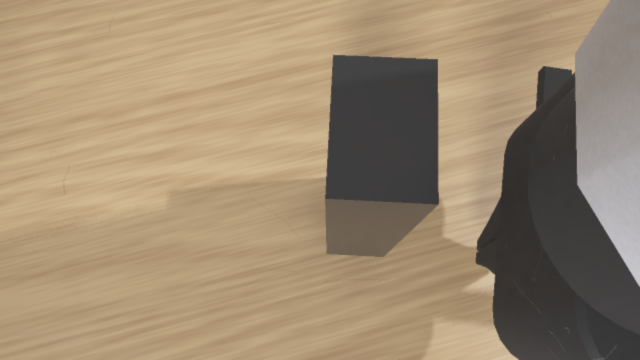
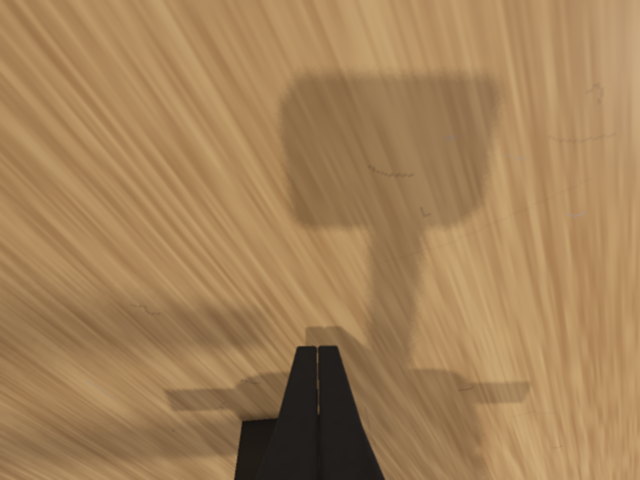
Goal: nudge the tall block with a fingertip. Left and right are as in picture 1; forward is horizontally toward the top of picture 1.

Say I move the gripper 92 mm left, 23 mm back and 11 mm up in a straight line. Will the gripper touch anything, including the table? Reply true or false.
true
